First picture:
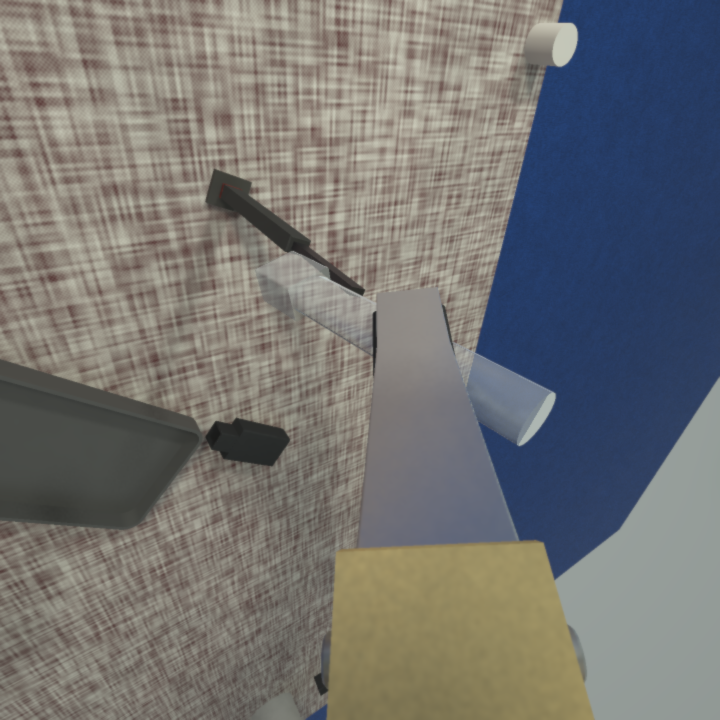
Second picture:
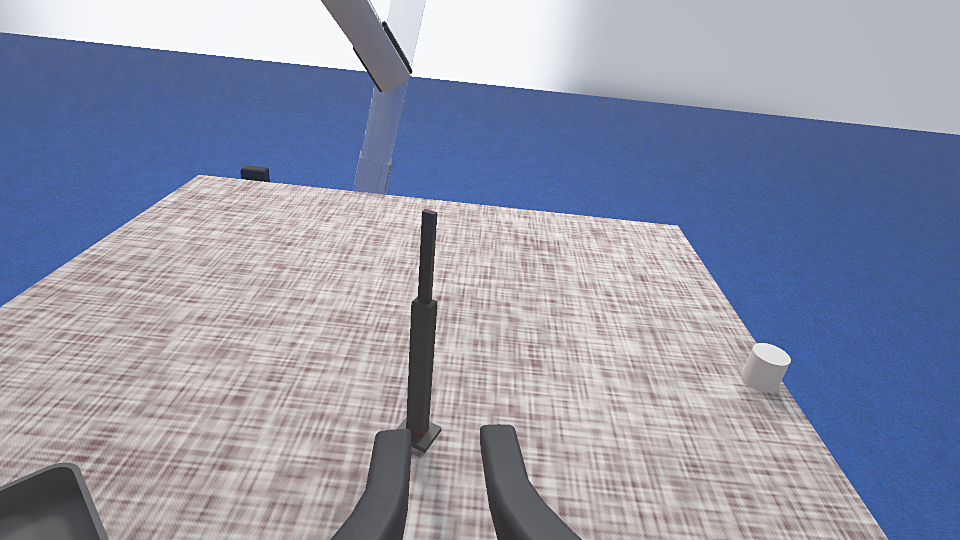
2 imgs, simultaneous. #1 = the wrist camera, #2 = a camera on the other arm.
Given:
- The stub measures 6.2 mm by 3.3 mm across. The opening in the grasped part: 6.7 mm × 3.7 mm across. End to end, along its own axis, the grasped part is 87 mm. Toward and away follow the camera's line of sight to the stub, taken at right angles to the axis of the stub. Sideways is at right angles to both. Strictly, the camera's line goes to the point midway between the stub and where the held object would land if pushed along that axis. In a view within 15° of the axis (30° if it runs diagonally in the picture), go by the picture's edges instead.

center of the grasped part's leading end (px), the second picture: [368, 191]
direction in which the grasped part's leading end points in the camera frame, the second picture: [-0.28, 0.86, 0.44]
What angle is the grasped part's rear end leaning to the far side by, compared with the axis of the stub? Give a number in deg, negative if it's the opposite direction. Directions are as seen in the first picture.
6
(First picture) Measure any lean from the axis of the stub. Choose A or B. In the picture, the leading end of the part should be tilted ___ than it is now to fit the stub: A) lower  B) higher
B
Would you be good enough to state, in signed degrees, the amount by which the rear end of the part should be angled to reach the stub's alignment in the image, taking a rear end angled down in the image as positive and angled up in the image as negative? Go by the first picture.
+9°
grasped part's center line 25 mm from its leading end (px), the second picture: [379, 140]
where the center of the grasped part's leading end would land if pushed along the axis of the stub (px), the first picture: [276, 274]
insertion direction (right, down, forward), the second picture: [-0.09, 0.88, 0.47]
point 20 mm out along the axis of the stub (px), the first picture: [389, 317]
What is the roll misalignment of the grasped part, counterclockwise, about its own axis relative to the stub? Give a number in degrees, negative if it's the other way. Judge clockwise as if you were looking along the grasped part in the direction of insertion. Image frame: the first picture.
34
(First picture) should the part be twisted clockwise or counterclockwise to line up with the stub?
clockwise
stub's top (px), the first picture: [357, 292]
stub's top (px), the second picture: [429, 211]
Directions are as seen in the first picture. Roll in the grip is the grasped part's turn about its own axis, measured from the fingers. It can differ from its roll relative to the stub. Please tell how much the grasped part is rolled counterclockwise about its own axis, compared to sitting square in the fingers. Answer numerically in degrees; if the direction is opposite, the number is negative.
-3
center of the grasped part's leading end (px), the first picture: [278, 275]
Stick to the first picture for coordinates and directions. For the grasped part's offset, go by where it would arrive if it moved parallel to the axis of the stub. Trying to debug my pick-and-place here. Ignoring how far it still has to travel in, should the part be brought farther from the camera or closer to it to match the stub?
Farther
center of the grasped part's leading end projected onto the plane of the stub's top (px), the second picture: [368, 193]
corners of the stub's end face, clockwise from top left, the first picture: [352, 286], [365, 289], [362, 297], [348, 295]
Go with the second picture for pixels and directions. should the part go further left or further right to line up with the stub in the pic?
further right
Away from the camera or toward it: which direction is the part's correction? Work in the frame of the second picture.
Toward the camera.
